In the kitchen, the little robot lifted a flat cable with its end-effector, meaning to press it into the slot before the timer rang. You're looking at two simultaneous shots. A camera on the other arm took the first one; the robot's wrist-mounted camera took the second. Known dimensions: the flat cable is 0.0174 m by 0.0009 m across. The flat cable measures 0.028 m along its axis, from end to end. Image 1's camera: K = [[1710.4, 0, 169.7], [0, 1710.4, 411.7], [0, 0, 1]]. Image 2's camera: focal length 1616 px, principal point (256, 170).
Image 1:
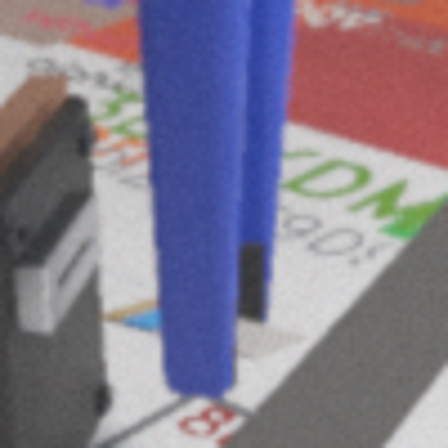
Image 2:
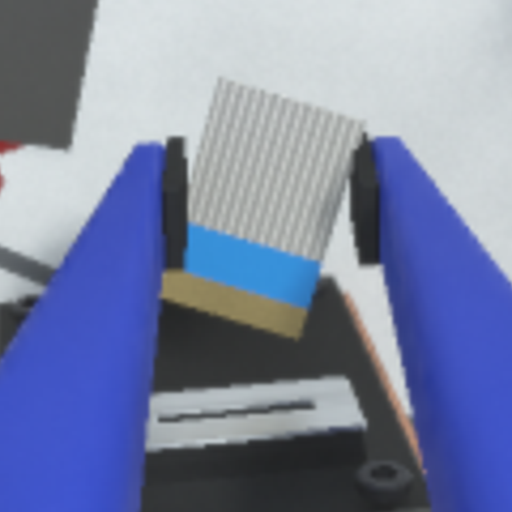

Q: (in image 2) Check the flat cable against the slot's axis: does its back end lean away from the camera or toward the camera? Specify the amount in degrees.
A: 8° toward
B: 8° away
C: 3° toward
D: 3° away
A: D
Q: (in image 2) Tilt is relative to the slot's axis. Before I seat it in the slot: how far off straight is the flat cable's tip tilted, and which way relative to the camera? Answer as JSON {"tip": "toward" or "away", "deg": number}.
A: {"tip": "toward", "deg": 3}
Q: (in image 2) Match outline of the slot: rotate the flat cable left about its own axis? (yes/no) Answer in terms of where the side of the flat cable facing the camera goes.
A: No
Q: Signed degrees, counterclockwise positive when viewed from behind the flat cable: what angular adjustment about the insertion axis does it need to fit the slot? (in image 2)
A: +16
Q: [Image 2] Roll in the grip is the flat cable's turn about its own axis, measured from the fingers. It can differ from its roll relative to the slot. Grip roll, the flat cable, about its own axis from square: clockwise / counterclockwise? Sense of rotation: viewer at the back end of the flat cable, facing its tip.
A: Clockwise
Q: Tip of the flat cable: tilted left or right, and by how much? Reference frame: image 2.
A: Left by 17°
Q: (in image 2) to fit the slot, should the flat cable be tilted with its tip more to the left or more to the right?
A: right
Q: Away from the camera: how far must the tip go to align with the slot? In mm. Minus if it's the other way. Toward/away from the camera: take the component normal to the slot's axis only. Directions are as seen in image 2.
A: -7.5
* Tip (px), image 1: (129, 307)
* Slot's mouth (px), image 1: (75, 260)
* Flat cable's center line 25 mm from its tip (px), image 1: (267, 344)
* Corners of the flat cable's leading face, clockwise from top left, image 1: (99, 314), (157, 296), (157, 301), (99, 319)
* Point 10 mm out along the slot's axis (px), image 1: (136, 265)
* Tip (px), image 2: (228, 316)
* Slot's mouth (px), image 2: (236, 410)
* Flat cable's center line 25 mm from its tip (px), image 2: (286, 121)
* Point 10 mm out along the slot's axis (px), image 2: (234, 334)
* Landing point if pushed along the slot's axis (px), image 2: (230, 379)
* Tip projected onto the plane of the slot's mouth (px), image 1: (78, 303)
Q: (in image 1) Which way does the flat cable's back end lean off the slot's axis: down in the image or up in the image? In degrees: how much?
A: Down, 9°
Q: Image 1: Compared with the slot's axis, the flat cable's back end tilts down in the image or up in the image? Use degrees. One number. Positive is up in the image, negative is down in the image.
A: -9
